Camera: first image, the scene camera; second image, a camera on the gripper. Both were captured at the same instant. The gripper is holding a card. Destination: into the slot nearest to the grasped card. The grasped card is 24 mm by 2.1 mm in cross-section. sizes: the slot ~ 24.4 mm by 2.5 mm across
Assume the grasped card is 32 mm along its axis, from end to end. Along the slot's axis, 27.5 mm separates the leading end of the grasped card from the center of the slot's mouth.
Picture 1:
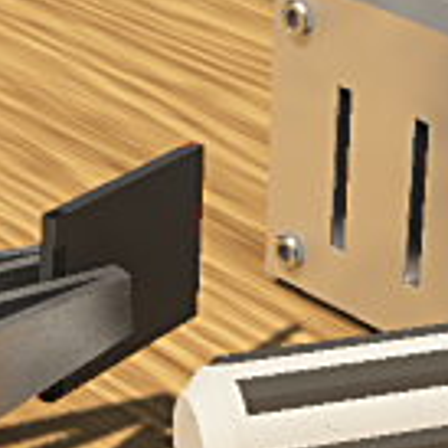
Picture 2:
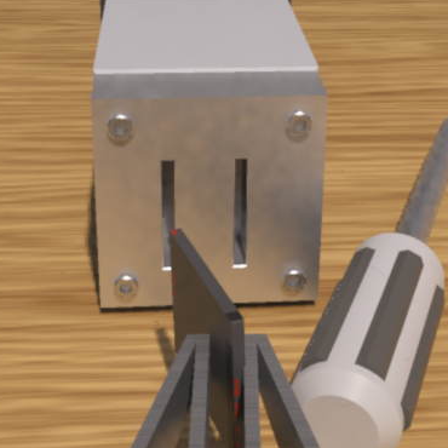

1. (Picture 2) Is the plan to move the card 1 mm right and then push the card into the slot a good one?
No. That move goes the wrong way. Swing the card's back end 15° left and 3° away from the camera, pivoting on its leading end. Move the card 1 mm left. Then slide it straight in.
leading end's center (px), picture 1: [195, 228]
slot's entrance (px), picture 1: [340, 170]
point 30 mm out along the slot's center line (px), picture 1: [174, 231]
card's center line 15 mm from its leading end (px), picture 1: [128, 265]
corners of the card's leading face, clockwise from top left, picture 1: [192, 140], [206, 144], [198, 315], [185, 311]
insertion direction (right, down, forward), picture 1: [0.70, -0.24, 0.68]
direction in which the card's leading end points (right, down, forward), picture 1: [0.48, -0.26, 0.84]
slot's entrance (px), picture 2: [168, 215]
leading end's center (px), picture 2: [177, 290]
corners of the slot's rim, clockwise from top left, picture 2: [161, 161], [174, 161], [175, 268], [163, 268]
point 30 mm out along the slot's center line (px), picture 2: [170, 298]
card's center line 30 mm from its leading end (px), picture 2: [234, 385]
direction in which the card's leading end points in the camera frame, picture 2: [-0.35, -0.29, 0.89]
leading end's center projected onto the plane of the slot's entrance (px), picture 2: [174, 215]
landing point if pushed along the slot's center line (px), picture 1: [346, 173]
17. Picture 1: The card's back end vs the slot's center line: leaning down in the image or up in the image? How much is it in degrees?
down, 5°
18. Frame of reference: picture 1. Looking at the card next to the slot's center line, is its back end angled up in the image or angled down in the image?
down
